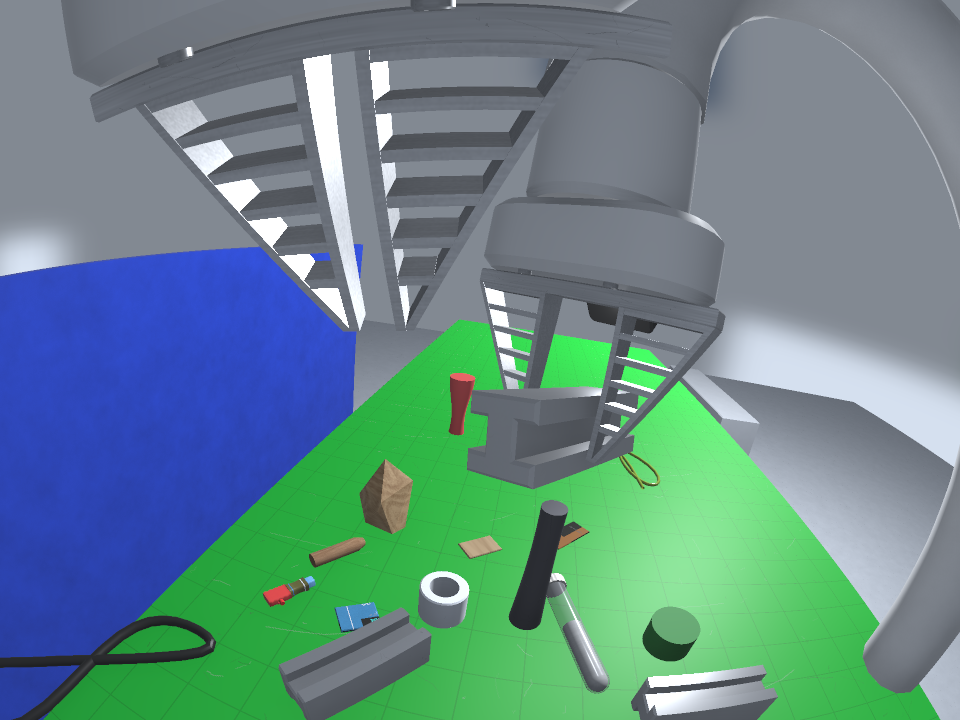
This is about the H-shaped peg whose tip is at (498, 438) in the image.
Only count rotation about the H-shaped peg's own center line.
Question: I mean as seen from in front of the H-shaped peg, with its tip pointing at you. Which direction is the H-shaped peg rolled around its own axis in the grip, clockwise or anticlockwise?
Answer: Anticlockwise
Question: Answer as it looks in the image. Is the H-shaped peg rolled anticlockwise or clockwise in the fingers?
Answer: Anticlockwise
